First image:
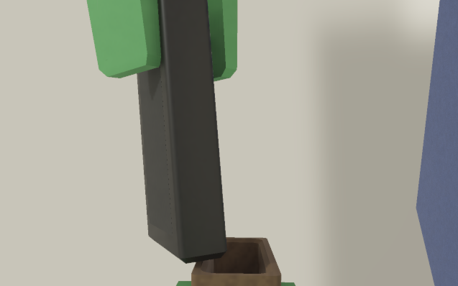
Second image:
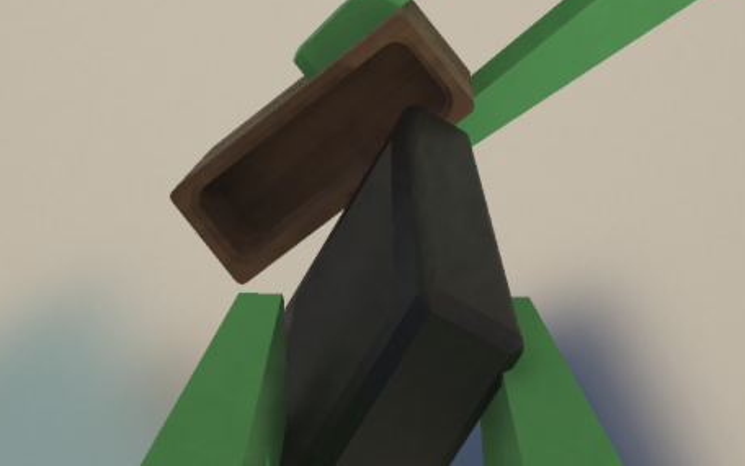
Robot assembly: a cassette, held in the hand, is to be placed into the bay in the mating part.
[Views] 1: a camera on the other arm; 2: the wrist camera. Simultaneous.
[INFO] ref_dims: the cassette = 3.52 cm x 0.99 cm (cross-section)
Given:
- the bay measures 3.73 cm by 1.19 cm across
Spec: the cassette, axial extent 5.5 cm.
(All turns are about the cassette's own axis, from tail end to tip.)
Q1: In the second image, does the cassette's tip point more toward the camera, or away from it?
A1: away
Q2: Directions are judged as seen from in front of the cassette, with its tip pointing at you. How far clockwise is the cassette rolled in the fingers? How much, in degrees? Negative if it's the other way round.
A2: -30
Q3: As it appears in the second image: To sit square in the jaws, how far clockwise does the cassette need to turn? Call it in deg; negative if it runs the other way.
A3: -30
